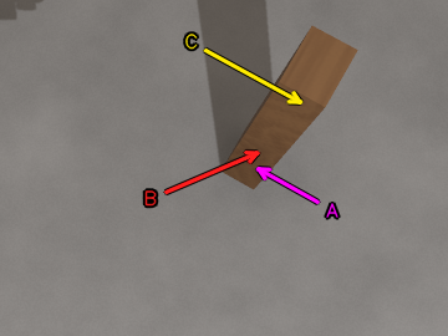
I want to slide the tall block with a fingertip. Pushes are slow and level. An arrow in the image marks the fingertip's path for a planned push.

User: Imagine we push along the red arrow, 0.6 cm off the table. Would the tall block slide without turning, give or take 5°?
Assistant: Yes

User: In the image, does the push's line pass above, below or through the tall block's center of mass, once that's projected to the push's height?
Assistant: Through it

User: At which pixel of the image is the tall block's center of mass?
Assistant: (278, 120)

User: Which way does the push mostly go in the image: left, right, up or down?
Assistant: right

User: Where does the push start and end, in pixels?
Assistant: From (166, 192) to (257, 153)
